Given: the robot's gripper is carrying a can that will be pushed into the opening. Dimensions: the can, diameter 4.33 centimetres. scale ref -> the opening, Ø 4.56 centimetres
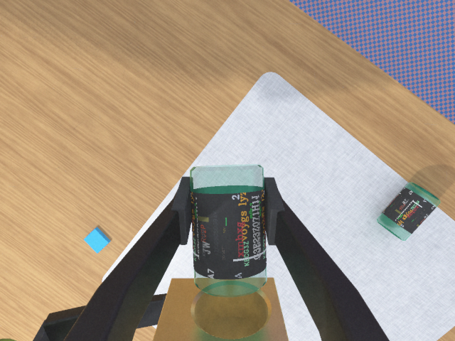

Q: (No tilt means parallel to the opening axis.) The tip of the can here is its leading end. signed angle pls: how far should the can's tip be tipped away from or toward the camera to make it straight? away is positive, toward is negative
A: +13.1°
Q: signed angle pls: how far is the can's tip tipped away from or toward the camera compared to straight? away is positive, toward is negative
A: -13.1°
